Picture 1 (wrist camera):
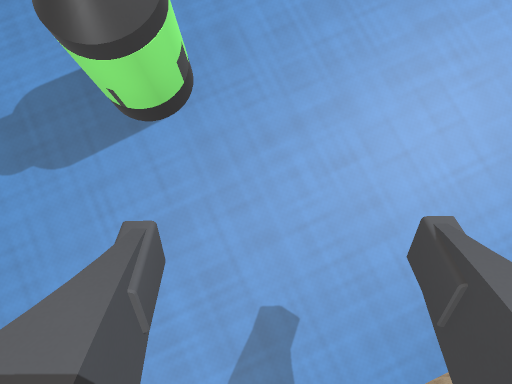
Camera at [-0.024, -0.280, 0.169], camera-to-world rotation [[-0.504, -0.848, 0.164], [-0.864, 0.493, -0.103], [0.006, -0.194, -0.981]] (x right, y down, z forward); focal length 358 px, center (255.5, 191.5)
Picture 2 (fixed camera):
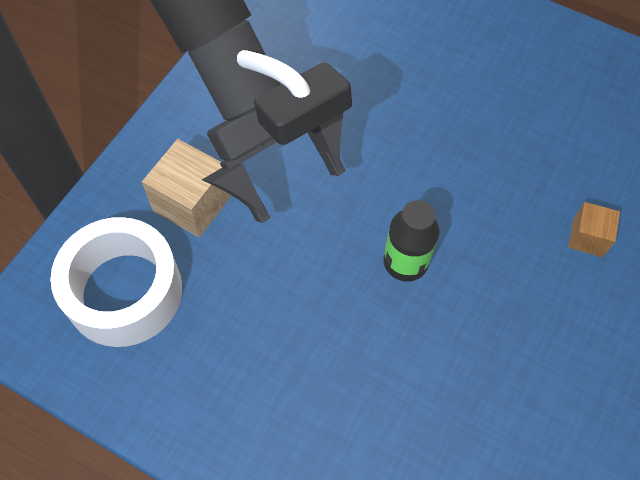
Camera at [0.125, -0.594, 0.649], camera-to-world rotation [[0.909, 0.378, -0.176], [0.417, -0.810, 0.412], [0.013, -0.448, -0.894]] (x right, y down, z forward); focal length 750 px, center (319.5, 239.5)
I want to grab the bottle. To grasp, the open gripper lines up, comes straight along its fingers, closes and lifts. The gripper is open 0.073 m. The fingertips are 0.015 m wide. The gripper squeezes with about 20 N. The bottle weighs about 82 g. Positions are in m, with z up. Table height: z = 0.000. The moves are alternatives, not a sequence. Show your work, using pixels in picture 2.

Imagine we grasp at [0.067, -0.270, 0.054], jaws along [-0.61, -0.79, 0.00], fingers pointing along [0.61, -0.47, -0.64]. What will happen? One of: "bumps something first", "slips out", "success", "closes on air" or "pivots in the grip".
Open fingertips: [367, 236] and [437, 203]
Their height above the table: 0.054 m
Way in: clear.
The fingers overlap it by 0.010 m from their tips.
They meet a corner or a slope.
That's too steep for friction to hold.
Answer: slips out

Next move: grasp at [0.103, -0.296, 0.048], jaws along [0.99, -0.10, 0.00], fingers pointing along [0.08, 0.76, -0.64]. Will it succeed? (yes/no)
Open fingertips: [393, 242] and [466, 281]
Their height above the table: 0.048 m
Way in: a finger hits the bottle at [392, 238].
Answer: no

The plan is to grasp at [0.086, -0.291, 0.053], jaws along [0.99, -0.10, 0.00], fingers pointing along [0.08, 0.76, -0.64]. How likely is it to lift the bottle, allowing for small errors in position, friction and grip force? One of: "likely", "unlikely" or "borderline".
Open fingertips: [378, 228] and [451, 266]
Their height above the table: 0.053 m
Way in: clear.
The fingers overlap it by 0.017 m from their tips.
Width at the pads: 0.041 m
Once gripped, the pads press on it about 20° from head-on.
Weight: about 82 g
Center of mass: [411, 241]
The pads can hold that.
Answer: likely

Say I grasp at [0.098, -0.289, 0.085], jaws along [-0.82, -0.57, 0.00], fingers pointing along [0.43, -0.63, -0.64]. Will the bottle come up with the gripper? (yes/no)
Open fingertips: [391, 240] and [474, 227]
Their height above the table: 0.085 m
Way in: clear.
The fingers overlap it by 0.019 m from their tips.
Width at the pads: 0.028 m
Once gripped, the pads press on it head-on.
Weight: about 82 g
Center of mass: [411, 241]
The pads can hold that.
Answer: yes

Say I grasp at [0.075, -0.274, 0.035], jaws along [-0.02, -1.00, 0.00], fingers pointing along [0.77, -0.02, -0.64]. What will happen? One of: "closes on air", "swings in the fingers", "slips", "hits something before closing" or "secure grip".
Open fingertips: [390, 269] and [421, 205]
Their height above the table: 0.035 m
Way in: clear.
The fingers overlap it by 0.027 m from their tips.
Width at the pads: 0.043 m
Once gripped, the pads press on it about 5° from head-on.
Weight: about 82 g
Center of mass: [411, 241]
The pads can hold that.
Answer: secure grip

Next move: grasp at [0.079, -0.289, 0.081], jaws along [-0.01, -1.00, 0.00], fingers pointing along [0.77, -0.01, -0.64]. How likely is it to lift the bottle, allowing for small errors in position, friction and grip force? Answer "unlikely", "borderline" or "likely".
Open fingertips: [394, 263] and [426, 195]
Their height above the table: 0.081 m
Way in: clear.
The fingers overlap it by 0.016 m from their tips.
Width at the pads: 0.028 m
Once gripped, the pads press on it head-on.
Weight: about 82 g
Center of mass: [411, 241]
The pads can hold that.
Answer: likely

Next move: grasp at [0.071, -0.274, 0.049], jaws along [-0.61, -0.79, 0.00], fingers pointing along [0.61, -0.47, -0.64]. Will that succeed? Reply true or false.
Open fingertips: [369, 244] and [438, 211]
Their height above the table: 0.049 m
Way in: clear.
The fingers overlap it by 0.018 m from their tips.
Width at the pads: 0.040 m
Once gripped, the pads press on it about 20° from head-on.
Weight: about 82 g
Center of mass: [411, 241]
The pads can hold that.
Answer: true
